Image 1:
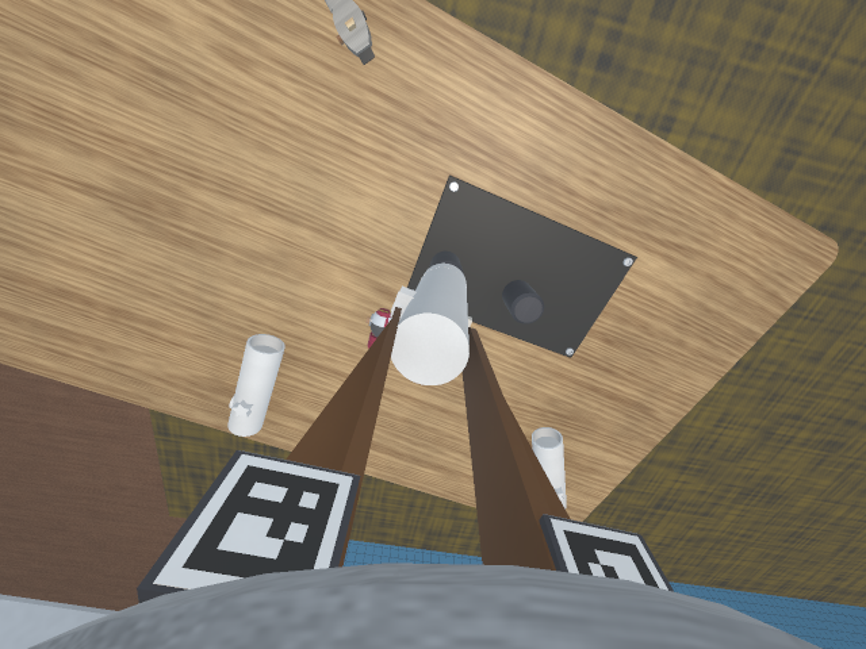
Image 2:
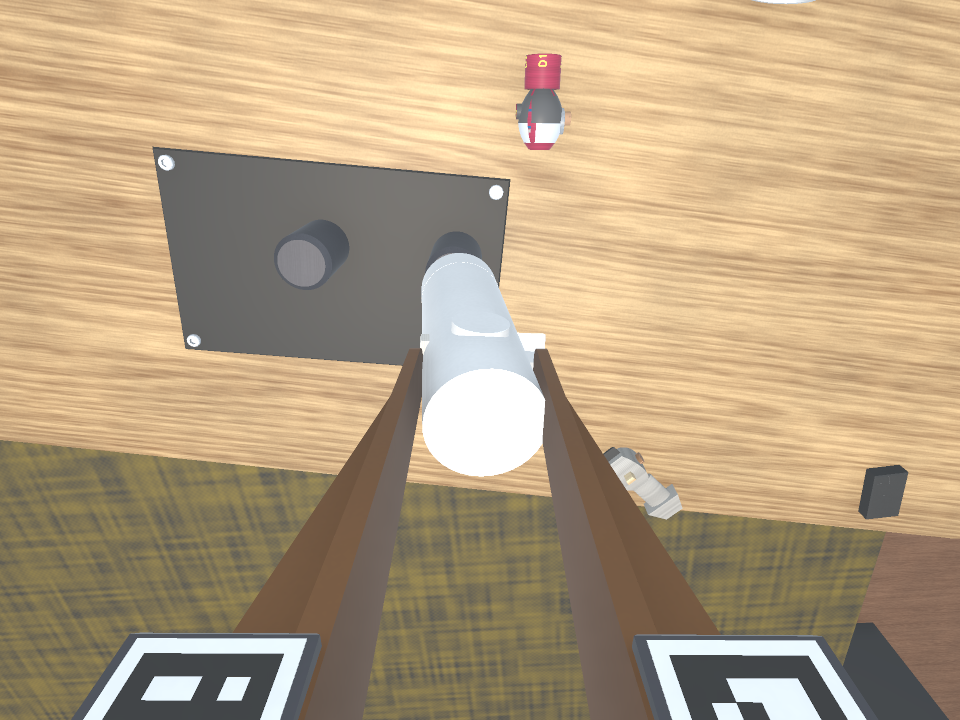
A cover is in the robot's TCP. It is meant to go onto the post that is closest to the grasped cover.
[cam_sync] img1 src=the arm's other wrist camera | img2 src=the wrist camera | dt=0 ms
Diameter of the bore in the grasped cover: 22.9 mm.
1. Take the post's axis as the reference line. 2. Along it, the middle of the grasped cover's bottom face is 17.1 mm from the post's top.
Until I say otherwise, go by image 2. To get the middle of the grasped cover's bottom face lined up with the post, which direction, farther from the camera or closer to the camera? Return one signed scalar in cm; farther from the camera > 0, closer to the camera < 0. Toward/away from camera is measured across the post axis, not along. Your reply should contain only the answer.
0.0

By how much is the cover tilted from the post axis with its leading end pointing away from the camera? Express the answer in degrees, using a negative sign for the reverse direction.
-1

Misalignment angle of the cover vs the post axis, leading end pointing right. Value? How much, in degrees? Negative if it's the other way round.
-6
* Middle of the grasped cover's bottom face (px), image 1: (443, 285)
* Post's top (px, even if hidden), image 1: (447, 278)
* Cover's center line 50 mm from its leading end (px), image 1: (437, 314)
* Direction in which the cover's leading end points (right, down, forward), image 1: [0.09, -0.36, 0.93]
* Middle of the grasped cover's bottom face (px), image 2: (459, 289)
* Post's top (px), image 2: (453, 276)
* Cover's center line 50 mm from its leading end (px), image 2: (471, 350)
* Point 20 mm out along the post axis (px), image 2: (450, 292)
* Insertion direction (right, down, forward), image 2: [0.00, -0.42, 0.91]
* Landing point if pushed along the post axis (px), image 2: (460, 276)
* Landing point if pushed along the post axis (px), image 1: (442, 277)

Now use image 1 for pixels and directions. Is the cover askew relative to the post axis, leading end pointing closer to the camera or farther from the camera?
Farther
